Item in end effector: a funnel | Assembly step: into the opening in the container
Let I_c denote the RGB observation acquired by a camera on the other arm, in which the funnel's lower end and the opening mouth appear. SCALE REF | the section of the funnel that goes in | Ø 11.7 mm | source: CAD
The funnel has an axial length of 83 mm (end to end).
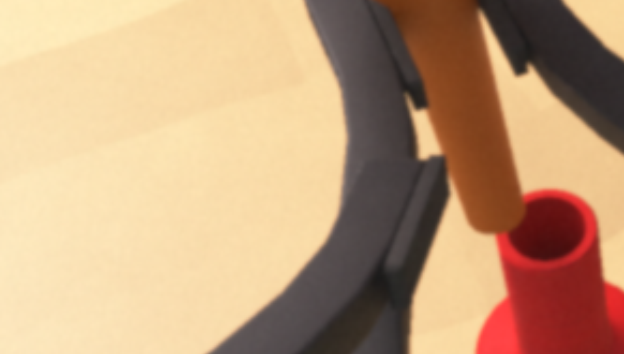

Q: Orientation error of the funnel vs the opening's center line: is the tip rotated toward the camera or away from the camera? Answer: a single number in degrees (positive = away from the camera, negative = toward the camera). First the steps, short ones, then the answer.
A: If it were straight, the funnel would be seen about 37° from end-on
It's seen about 39° from end-on
Its top leans 39 - 37 = 2° away from the camera, so its tip points toward the camera
Answer: -2
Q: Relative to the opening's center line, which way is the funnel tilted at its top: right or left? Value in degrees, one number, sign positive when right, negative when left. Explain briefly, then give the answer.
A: Tip at (495, 211)
30 mm back along its center line: (455, 80)
If it were straight, that would be at (469, 84)
The difference has a component of 13.4 px left
At about 7.29 px/mm, that's 13.4 / 7.29 = 1.8 mm
Its top leans asin(1.8 / 30) = 3° that way, so its tip points right
Answer: -3
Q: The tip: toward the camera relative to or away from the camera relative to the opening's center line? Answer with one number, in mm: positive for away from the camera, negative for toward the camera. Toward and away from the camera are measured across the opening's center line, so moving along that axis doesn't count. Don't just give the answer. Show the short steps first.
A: Tip at (495, 211), opening at (546, 228)
Gap along the axis ≈ 9.0 mm
Pushed straight in, it lands at (502, 244)
Its miss has a component of 7.9 px toward the camera
Scale that way ≈ 5.05 px/mm
Offset = 7.9 / 5.05 = 1.6 mm
Answer: -1.6
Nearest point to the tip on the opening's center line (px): (541, 195)
